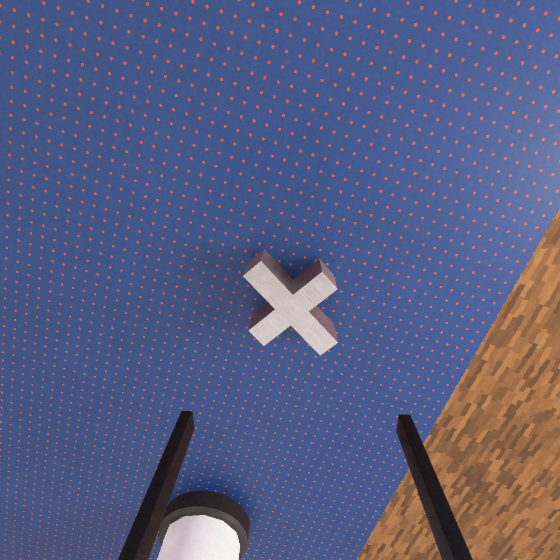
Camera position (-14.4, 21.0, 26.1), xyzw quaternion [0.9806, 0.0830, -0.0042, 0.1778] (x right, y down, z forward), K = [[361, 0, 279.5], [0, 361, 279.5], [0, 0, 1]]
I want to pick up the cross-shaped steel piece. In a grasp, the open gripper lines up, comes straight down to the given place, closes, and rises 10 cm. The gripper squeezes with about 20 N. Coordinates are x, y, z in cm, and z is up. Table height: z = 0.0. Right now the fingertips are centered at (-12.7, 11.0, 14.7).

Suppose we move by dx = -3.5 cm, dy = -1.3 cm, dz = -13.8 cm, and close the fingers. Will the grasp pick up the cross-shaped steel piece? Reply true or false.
false
